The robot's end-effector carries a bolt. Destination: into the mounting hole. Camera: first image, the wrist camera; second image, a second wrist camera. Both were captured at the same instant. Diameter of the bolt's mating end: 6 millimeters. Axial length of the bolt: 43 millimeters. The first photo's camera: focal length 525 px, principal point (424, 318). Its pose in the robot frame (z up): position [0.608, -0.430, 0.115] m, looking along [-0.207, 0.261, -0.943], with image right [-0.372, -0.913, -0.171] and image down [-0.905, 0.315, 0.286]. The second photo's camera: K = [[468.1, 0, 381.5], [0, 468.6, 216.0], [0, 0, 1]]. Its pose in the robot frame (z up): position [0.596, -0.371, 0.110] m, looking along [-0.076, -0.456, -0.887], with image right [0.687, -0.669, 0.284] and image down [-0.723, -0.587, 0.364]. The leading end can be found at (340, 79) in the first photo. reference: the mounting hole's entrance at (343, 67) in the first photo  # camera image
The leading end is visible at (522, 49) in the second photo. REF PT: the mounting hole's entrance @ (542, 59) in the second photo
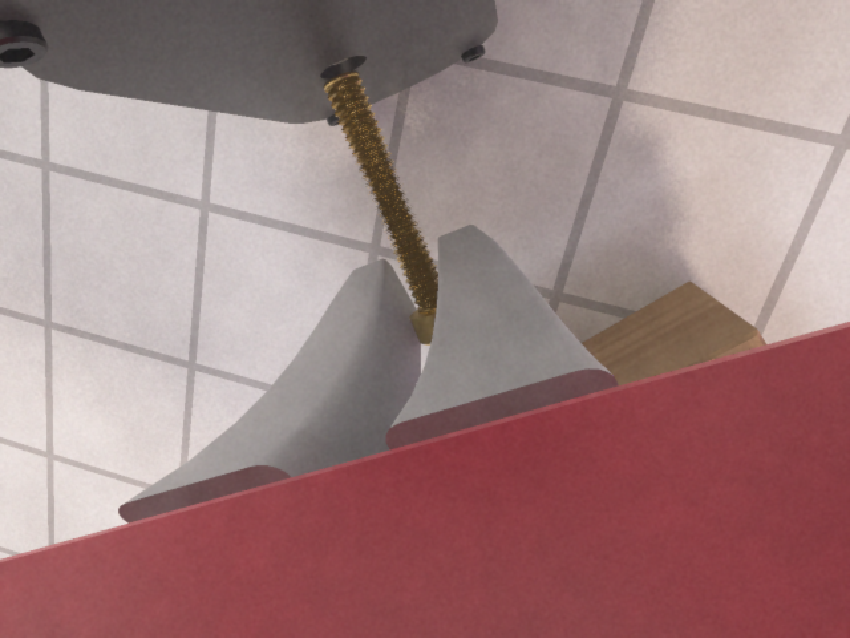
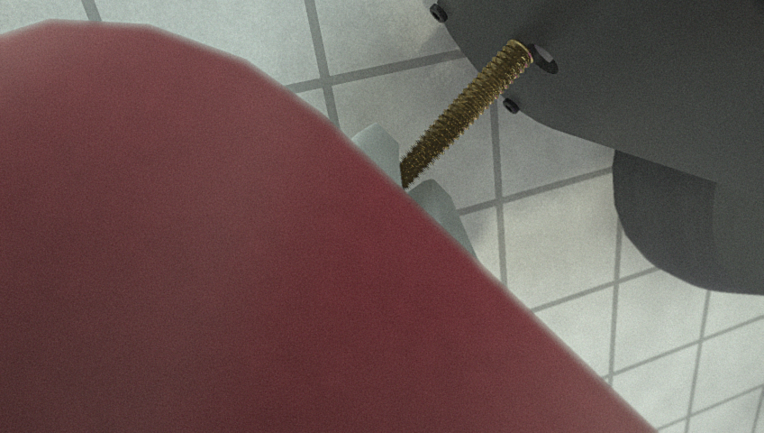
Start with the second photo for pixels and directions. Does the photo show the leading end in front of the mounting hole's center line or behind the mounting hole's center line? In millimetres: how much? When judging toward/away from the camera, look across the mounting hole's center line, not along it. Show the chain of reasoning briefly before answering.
The second photo: leading end at (522, 49), mounting hole at (542, 59)
The first photo: leading end at (340, 79), mounting hole at (343, 67)
Let g be the gap along the axis, d the offset away from the second photo's camera, and s the offset to the right in the second photo
s ≈ -3.7 mm
In the second photo it looks 1.1 mm out along the axis: 0.93 g + 0.36 d + 0.01 s = 1.1
In the first photo it looks -1.1 mm across the axis (right is positive): 0.65 d + 0.76 s = -1.1
Solving: g = 0.2 mm, d = 2.6 mm
Final answer: 2.6 mm behind
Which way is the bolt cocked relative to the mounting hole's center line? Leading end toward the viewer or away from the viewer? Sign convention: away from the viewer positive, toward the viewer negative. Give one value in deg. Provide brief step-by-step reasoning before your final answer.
If it were straight, the bolt would be seen about 69° from end-on
It's seen about 70° from end-on
Its back end leans 70 - 69 = 1° away from the viewer, so its leading end points toward the viewer
Final answer: -1
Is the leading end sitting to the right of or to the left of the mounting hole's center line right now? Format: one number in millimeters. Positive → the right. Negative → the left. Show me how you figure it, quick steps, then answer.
Leading end at (522, 49), mounting hole at (542, 59)
Gap along the axis ≈ 0.2 mm
Pushed straight in, it lands at (523, 49)
Its miss has a component of 20.7 px to the left
Scale that way ≈ 5.65 px/mm
Offset = 20.7 / 5.65 = 3.7 mm
Final answer: -3.7
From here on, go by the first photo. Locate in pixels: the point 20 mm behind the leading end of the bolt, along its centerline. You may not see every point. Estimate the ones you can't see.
(392, 204)
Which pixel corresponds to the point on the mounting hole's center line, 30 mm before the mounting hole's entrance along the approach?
(421, 261)
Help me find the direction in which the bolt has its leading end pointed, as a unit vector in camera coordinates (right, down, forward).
[-0.38, -0.90, -0.22]
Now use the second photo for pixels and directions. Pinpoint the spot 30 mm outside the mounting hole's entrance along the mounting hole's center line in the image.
(422, 184)
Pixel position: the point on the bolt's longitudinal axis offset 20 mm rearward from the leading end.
(444, 131)
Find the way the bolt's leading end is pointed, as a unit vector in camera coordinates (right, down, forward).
[0.69, -0.72, -0.09]
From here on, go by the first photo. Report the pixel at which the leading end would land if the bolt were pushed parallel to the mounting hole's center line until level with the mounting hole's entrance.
(340, 78)
